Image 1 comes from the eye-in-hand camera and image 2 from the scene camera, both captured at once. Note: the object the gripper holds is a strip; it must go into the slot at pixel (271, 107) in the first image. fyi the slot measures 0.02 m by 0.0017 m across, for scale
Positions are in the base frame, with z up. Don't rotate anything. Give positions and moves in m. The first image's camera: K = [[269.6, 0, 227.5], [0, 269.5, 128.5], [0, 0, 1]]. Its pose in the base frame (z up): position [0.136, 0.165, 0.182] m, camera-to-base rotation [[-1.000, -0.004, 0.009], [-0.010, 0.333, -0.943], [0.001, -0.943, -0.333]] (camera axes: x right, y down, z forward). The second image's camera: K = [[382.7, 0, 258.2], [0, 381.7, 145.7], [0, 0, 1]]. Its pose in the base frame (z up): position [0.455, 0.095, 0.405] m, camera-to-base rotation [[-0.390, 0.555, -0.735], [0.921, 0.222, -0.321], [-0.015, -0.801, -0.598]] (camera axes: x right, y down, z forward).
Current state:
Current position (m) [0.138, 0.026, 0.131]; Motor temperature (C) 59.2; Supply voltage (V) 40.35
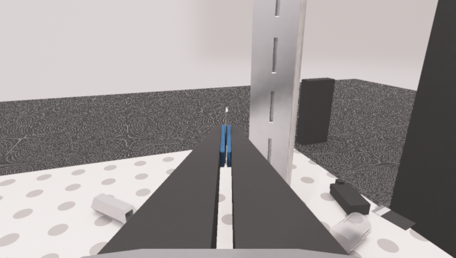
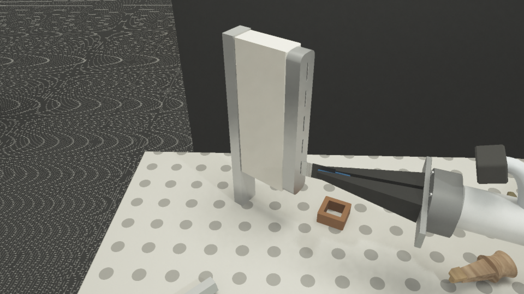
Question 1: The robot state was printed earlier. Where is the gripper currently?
[0.138, 0.026, 0.131]

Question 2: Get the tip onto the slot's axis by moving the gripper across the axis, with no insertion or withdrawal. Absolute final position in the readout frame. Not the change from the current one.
[0.114, 0.033, 0.138]

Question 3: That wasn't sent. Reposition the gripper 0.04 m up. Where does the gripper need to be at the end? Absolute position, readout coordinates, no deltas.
[0.138, 0.026, 0.171]
